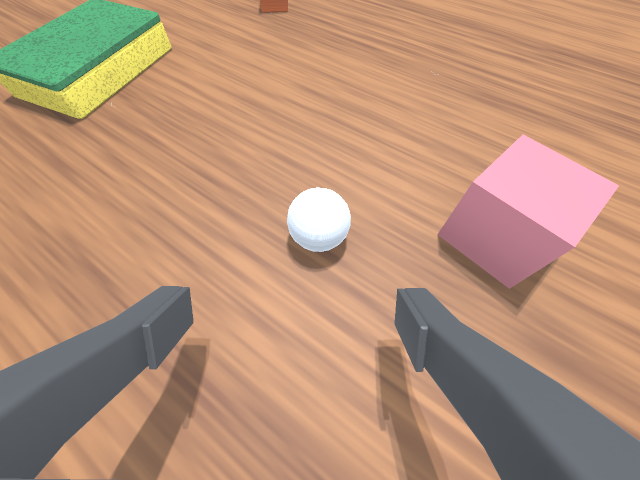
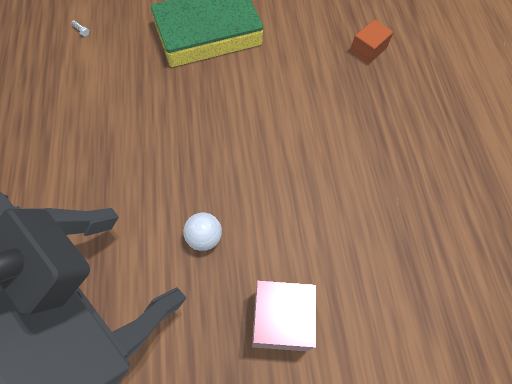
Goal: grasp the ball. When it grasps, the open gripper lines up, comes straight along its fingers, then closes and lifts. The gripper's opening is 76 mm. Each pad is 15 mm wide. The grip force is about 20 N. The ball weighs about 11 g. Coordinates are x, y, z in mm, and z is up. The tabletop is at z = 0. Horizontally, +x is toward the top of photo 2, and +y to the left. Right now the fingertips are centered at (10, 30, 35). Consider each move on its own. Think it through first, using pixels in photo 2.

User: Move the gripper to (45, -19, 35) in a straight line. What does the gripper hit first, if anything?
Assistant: Path of the gripper's tip: (143, 256) to (206, 216)
Height above the table: 35 mm to 35 mm
Nothing is in the way.
Answer: Nothing

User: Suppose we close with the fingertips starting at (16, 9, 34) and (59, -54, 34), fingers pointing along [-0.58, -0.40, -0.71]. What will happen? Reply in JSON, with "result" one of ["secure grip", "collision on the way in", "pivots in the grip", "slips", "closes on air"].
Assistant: Open fingertips: (170, 249) and (248, 201)
Their height above the table: 34 mm
Way in: clear.
The fingers overlap it by 4 mm from their tips.
They meet a corner or a slope.
That's too steep for friction to hold.
Answer: {"result": "slips"}

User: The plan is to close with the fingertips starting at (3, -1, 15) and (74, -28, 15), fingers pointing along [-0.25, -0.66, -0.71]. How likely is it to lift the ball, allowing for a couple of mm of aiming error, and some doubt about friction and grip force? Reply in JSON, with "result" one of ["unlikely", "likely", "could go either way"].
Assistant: Open fingertips: (184, 272) and (220, 195)
Their height above the table: 15 mm
Way in: clear.
The fingers overlap it by 18 mm from their tips.
Width at the pads: 32 mm
Once gripped, the pads press on it head-on.
Weight: about 11 g
Center of mass: (202, 231)
The pads can hold that.
Answer: {"result": "likely"}

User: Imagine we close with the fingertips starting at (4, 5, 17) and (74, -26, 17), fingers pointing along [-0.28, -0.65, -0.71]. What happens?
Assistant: Open fingertips: (177, 269) and (217, 193)
Their height above the table: 17 mm
Way in: clear.
The fingers overlap it by 13 mm from their tips.
Width at the pads: 31 mm
Once gripped, the pads press on it about 15° from head-on.
Weight: about 11 g
Center of mass: (202, 231)
The pads can hold that.
Answer: It's held firmly, and lifts cleanly.

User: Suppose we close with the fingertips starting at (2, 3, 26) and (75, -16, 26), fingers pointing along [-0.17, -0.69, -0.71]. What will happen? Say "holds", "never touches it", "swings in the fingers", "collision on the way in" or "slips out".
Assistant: Open fingertips: (178, 270) and (205, 188)
Their height above the table: 26 mm
Way in: clear.
The fingers overlap it by 4 mm from their tips.
They meet a corner or a slope.
That's too steep for friction to hold.
Answer: slips out

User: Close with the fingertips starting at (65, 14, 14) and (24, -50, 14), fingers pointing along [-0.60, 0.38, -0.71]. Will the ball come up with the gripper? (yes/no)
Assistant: Open fingertips: (172, 203) and (243, 247)
Their height above the table: 14 mm
Way in: clear.
The fingers overlap it by 12 mm from their tips.
Width at the pads: 30 mm
Once gripped, the pads press on it about 20° from head-on.
Weight: about 11 g
Center of mass: (202, 231)
The pads can hold that.
Answer: yes

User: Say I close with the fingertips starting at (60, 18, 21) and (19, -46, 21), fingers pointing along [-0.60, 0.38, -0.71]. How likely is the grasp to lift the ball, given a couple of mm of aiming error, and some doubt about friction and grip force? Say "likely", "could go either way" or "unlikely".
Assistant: Open fingertips: (166, 205) and (238, 251)
Their height above the table: 21 mm
Way in: clear.
The fingers overlap it by 13 mm from their tips.
Width at the pads: 30 mm
Once gripped, the pads press on it about 15° from head-on.
Weight: about 11 g
Center of mass: (202, 231)
The pads can hold that.
Answer: likely

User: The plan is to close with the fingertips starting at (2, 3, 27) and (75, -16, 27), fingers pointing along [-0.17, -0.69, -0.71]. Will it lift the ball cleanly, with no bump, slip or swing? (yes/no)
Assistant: Open fingertips: (178, 269) and (205, 187)
Their height above the table: 27 mm
Way in: clear.
The fingers overlap it by 3 mm from their tips.
They meet a corner or a slope.
That's too steep for friction to hold.
Answer: no
